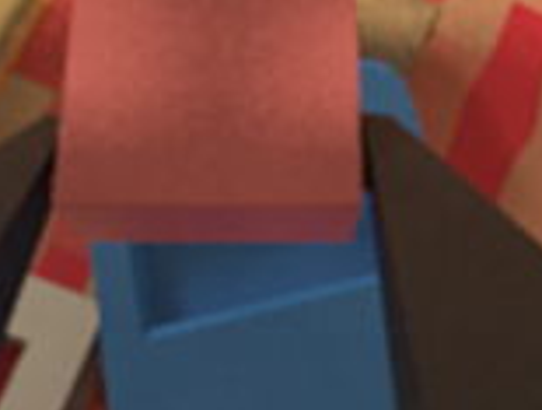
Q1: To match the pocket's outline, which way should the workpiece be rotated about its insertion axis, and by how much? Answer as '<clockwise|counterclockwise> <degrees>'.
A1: counterclockwise 13

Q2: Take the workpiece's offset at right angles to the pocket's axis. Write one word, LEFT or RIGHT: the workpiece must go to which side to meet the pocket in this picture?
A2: RIGHT

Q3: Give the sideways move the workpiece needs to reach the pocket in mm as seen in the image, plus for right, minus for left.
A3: +3.9 mm

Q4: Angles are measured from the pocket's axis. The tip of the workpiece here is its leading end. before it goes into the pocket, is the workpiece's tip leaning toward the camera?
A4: no
